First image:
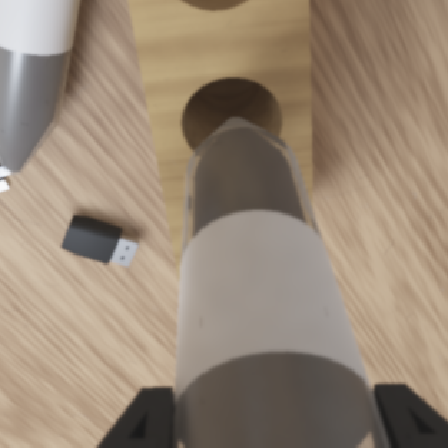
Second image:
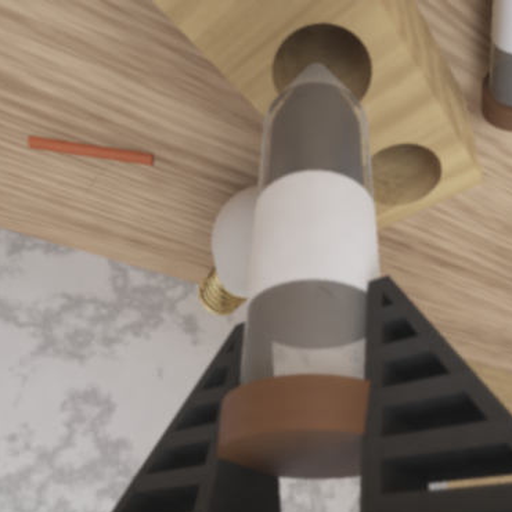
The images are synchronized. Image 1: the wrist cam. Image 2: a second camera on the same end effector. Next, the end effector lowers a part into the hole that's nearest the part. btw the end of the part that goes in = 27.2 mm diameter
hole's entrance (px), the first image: [231, 123]
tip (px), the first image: [235, 127]
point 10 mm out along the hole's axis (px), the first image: [234, 141]
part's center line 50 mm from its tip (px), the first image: [252, 253]
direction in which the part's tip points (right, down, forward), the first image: [-0.01, -0.43, 0.90]
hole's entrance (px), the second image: [321, 75]
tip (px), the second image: [316, 74]
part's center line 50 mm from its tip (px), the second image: [315, 203]
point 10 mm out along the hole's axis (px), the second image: [321, 97]
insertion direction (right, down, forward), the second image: [0.01, -0.87, 0.50]
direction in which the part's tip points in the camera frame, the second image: [0.01, -0.87, 0.50]
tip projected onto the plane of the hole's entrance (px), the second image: [316, 74]
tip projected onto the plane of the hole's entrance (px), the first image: [235, 127]

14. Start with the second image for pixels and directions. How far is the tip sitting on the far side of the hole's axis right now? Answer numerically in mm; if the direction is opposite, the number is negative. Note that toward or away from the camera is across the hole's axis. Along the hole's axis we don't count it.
-0.4

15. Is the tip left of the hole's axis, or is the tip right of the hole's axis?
left

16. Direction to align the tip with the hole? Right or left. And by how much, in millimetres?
right, 1.6 mm
